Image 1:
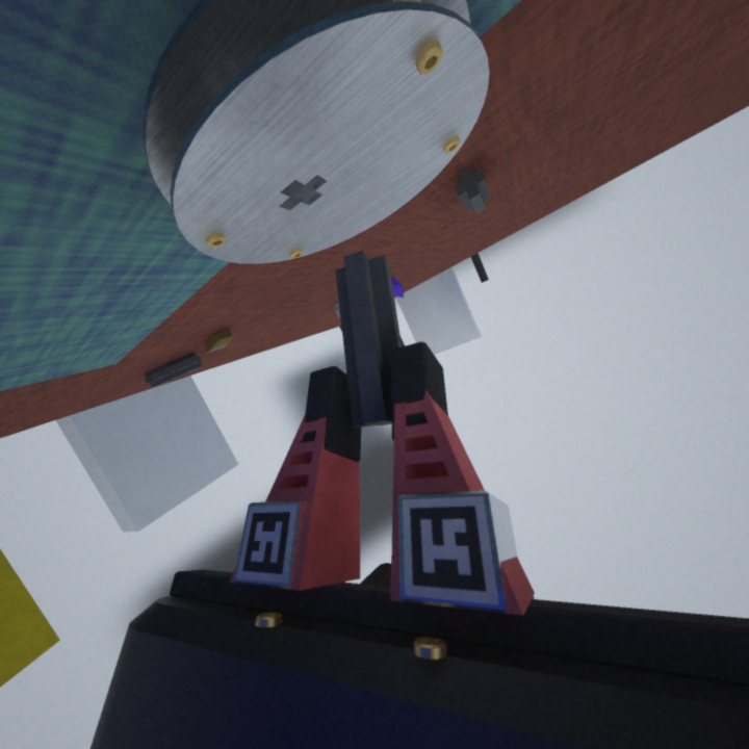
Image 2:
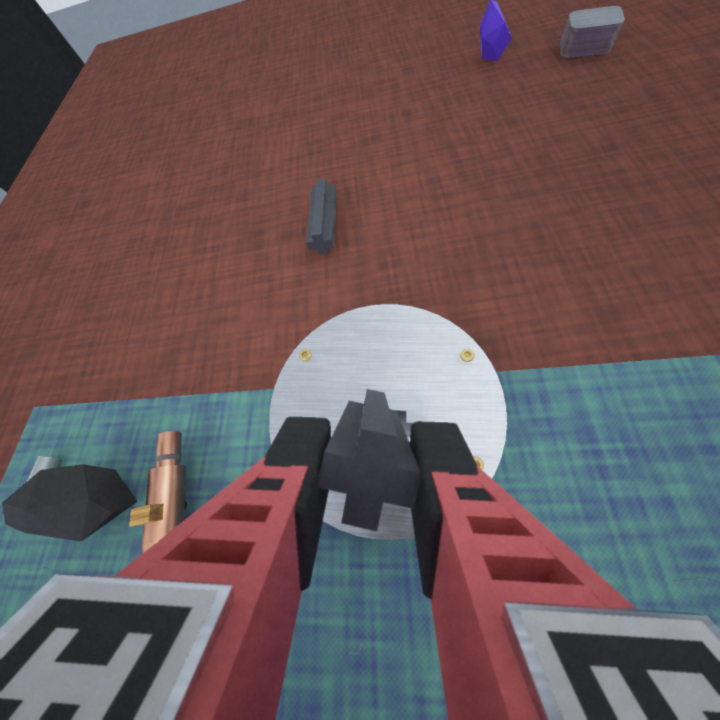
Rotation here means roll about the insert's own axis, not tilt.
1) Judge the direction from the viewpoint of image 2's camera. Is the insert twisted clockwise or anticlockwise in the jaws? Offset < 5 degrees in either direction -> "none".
Clockwise
